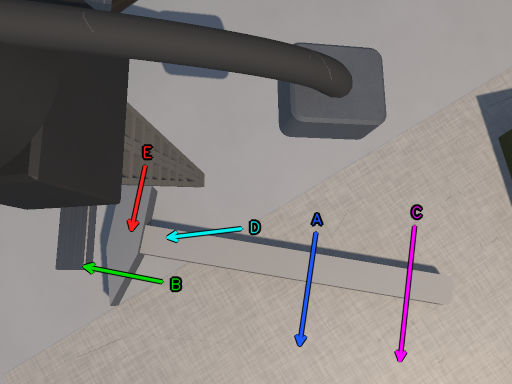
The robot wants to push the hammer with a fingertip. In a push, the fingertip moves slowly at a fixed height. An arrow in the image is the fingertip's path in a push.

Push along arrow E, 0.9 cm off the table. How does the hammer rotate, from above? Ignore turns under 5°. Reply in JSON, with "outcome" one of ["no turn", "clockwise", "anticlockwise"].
{"outcome": "anticlockwise"}
